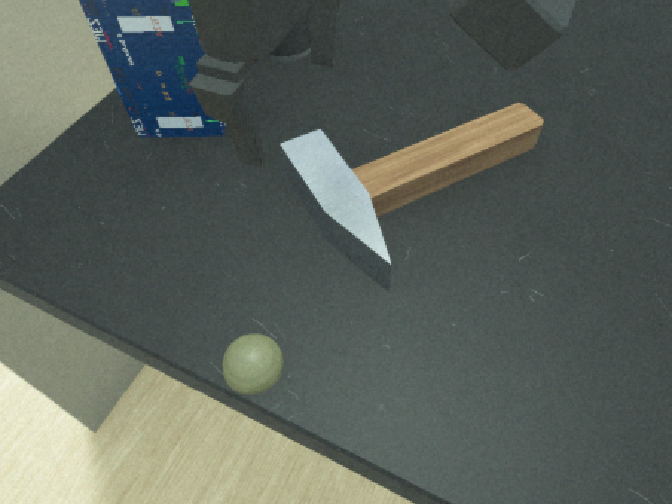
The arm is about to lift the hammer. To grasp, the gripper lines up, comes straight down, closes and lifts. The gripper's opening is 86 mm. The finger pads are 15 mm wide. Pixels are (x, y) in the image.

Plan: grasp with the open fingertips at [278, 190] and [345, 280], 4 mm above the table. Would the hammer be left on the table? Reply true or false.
true
